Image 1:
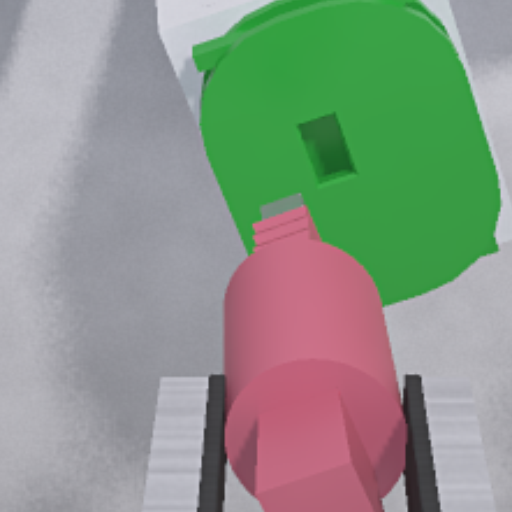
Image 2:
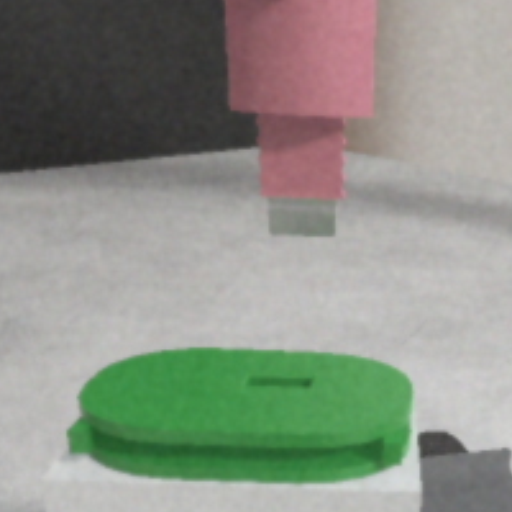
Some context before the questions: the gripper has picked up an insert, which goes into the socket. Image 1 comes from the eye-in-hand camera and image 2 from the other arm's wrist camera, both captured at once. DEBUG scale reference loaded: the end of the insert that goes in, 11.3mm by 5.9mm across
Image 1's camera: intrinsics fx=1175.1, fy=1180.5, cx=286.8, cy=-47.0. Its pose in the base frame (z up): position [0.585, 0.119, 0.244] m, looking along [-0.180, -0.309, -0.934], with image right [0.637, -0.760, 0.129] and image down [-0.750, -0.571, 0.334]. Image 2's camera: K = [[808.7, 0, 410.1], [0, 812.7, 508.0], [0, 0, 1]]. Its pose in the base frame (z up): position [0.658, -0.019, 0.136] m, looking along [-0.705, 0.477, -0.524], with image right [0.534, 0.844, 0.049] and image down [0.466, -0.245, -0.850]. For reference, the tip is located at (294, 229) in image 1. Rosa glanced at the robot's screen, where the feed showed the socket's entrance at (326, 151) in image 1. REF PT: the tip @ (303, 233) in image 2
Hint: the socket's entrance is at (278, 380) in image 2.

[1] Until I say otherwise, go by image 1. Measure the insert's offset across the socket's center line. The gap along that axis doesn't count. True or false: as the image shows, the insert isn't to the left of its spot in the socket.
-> False
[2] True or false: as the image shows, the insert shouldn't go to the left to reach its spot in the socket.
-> True
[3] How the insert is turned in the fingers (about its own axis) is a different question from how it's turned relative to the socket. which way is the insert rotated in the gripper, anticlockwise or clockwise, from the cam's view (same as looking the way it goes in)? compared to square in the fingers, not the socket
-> anticlockwise
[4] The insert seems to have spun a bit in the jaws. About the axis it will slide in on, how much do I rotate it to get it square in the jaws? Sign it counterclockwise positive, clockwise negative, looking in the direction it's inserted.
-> -20.5°
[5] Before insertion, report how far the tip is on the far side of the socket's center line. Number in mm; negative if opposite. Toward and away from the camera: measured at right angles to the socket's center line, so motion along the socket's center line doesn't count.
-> -3.1
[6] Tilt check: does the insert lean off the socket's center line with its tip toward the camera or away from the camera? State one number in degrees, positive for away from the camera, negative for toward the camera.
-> 0.0
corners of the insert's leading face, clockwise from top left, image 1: (262, 205), (299, 192), (325, 252), (289, 265)
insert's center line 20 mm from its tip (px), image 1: (304, 321)
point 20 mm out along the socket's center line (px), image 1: (338, 221)
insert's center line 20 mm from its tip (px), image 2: (301, 104)
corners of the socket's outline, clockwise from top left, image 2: (249, 373), (311, 376), (308, 386), (243, 384)
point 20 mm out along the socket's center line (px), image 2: (275, 266)
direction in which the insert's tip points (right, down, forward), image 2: [-0.05, 0.89, 0.46]
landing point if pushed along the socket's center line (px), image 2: (305, 371)
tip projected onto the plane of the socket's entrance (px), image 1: (284, 140)
